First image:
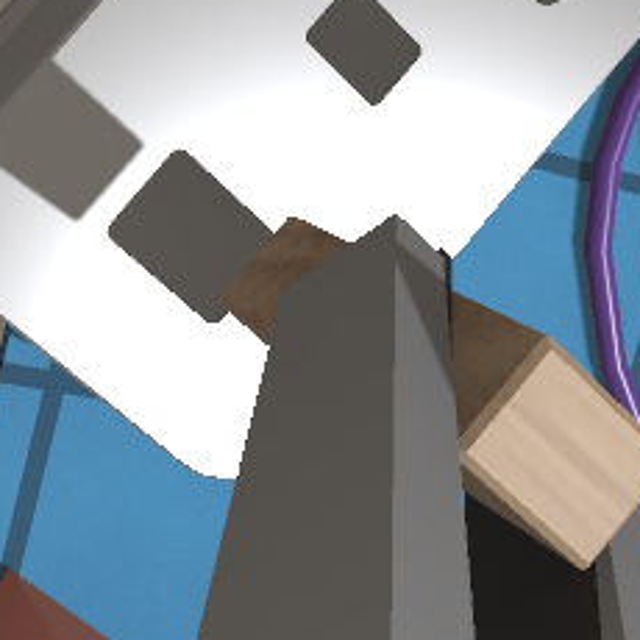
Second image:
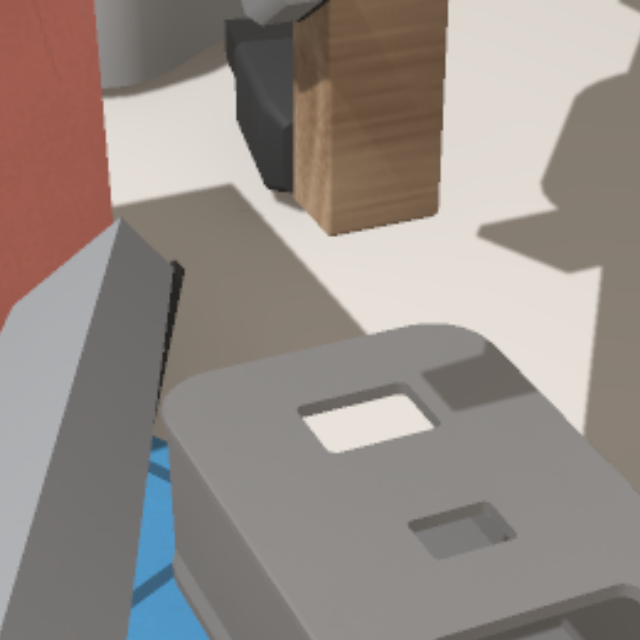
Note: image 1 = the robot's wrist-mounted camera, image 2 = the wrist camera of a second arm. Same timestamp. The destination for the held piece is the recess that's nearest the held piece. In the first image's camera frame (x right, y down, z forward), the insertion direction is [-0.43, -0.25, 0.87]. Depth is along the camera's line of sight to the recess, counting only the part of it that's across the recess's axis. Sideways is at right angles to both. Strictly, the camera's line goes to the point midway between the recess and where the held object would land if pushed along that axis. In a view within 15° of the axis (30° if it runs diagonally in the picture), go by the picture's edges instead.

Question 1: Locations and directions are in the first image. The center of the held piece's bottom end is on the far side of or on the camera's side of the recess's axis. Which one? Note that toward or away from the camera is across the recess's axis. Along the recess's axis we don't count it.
far side
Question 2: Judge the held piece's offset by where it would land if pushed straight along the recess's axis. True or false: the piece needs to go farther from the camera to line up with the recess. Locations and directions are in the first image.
False
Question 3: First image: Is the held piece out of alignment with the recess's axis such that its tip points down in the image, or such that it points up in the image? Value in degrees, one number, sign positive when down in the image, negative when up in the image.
+1
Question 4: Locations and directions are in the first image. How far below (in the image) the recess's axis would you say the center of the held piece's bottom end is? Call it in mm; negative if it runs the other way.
0
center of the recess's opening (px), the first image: (197, 238)
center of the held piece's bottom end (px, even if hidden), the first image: (307, 306)
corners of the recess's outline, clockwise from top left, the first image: (178, 143), (287, 244), (214, 329), (102, 232)
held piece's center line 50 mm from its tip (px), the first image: (567, 456)
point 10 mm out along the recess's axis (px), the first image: (227, 257)
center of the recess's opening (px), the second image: (368, 416)
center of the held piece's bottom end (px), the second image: (366, 209)
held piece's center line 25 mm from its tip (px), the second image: (370, 13)
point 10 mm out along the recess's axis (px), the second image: (369, 352)
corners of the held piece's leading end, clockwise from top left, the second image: (300, 203), (400, 184), (433, 216), (330, 237)
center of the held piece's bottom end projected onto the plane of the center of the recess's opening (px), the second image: (364, 418)
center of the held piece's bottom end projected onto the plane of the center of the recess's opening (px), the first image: (202, 242)
